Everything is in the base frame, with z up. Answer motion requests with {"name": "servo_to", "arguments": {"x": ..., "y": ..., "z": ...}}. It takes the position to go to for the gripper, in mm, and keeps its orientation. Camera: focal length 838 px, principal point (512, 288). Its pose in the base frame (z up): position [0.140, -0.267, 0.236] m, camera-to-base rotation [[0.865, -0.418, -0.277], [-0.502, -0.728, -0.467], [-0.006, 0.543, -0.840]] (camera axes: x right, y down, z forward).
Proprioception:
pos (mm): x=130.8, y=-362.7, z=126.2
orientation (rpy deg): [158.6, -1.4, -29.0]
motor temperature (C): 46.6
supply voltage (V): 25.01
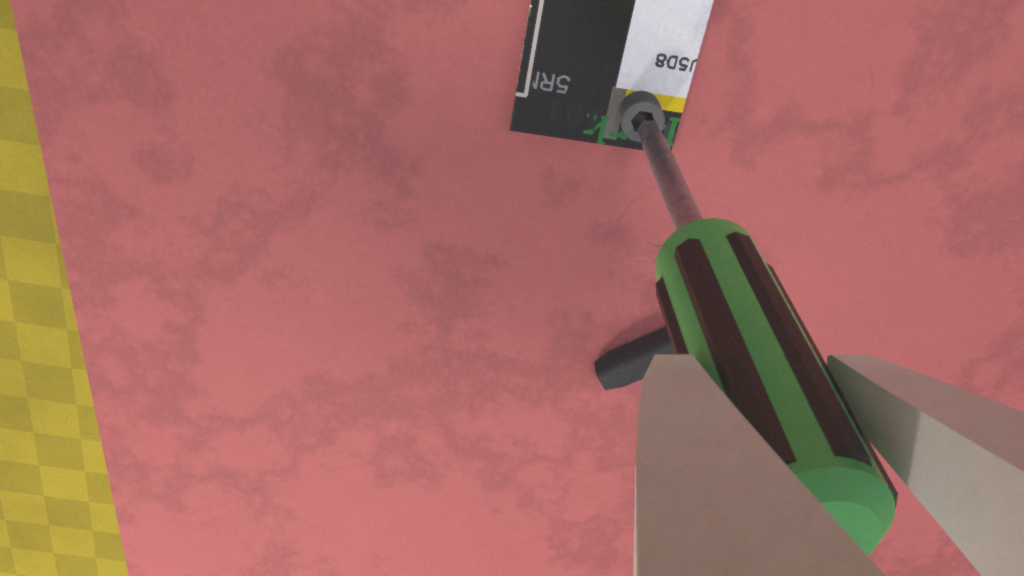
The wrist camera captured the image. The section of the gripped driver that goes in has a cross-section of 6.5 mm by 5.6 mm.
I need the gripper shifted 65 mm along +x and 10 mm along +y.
{"name": "servo_to", "arguments": {"x": 195.8, "y": -352.7, "z": 126.2}}

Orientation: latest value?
[158.6, -1.4, -29.0]

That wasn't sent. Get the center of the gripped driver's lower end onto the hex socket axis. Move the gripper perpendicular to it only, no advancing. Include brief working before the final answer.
Now at x=130.8, y=-362.7, z=126.2
Move by x=-0.7, y=-0.1, z=0.0
x: 130.8 - 0.7 = 130.1
y: -362.7 - 0.1 = -362.8
z: 126.2 + 0.0 = 126.2
Answer: {"name": "servo_to", "arguments": {"x": 130.1, "y": -362.8, "z": 126.2}}
